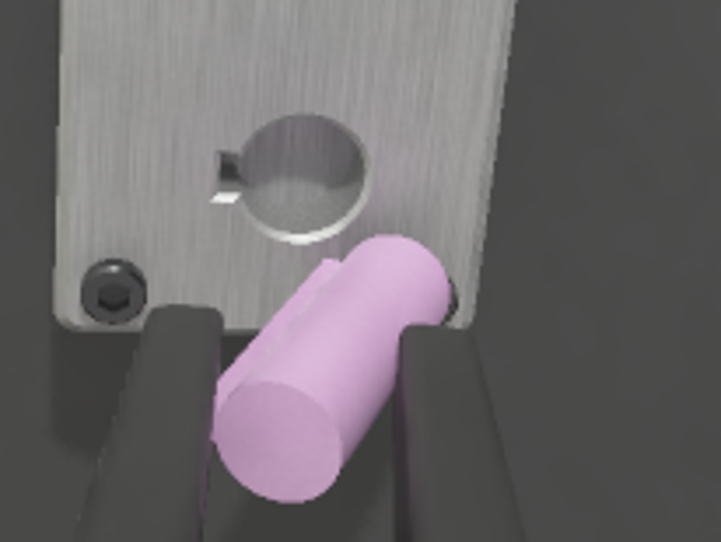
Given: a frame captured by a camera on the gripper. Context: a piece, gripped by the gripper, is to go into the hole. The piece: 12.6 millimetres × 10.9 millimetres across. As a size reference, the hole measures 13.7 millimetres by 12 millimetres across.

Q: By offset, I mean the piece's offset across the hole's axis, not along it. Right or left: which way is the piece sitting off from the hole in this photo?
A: right
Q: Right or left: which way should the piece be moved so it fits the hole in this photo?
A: left
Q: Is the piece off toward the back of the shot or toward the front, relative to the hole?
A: Toward the back
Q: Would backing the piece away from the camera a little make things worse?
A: Yes
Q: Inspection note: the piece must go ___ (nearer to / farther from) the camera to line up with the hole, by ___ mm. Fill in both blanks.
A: Nearer to, 12.1 mm
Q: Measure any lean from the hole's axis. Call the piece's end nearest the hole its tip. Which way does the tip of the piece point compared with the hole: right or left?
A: Right
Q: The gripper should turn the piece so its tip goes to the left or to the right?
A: So the tip goes to the left.
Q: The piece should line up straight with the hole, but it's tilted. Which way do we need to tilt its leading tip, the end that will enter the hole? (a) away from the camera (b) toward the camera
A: b
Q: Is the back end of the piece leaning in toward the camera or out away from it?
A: toward
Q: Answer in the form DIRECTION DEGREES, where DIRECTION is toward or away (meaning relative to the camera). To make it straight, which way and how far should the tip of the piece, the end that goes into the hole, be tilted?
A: toward 9
